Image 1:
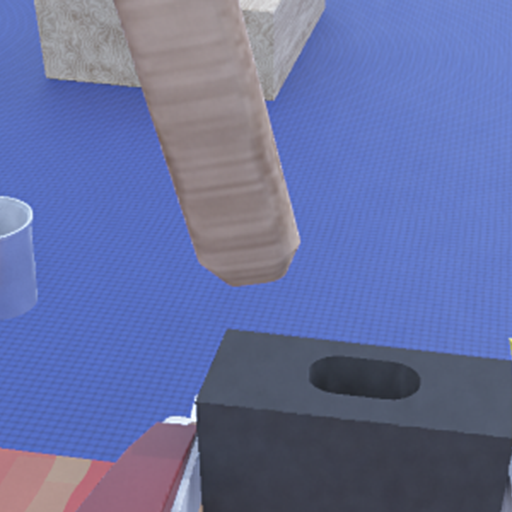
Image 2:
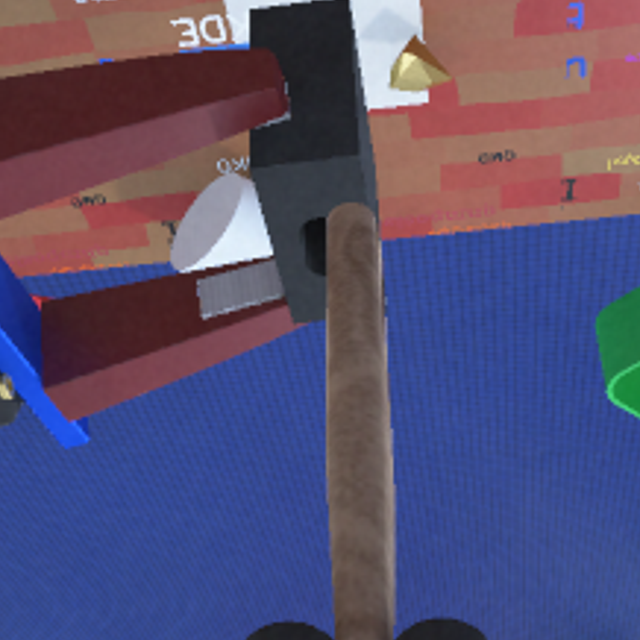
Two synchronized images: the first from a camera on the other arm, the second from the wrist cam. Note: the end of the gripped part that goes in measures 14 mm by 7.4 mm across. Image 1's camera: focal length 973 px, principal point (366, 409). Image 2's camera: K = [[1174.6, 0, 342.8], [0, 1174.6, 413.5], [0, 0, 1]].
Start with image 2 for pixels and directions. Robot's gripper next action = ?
Swing the gripped part's rear end 14 degrees away from the camera, pivoting on its leading end. Shift the gripped part 4.6 mm left and 16.4 mm away from the camera. Then slide it straight in.
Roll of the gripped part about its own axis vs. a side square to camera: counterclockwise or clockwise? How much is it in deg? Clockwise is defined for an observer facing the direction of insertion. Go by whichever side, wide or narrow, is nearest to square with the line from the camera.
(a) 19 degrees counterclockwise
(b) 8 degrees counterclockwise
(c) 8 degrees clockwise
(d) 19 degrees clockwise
b
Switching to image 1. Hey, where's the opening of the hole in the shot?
(363, 377)
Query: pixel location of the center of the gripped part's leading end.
(256, 276)
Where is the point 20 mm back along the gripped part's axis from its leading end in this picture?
(215, 133)
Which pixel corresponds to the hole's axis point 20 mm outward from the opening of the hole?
(372, 244)
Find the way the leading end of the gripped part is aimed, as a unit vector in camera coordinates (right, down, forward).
[0.19, 0.80, 0.58]
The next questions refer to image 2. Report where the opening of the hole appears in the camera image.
(327, 247)
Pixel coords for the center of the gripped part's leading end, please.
(354, 226)
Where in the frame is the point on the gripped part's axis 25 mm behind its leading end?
(357, 329)
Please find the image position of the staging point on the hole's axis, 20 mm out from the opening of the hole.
(331, 342)
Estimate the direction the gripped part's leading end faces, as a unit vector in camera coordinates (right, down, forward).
[-0.01, -0.69, 0.73]
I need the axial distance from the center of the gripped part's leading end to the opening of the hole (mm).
10.1 mm
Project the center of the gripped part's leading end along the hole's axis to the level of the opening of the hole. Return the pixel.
(351, 178)
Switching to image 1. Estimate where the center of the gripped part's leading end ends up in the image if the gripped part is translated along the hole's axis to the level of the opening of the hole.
(257, 339)
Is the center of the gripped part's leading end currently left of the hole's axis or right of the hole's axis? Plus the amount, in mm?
Left, 14.7 mm
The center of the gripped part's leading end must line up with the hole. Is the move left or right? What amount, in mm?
Right, 14.7 mm
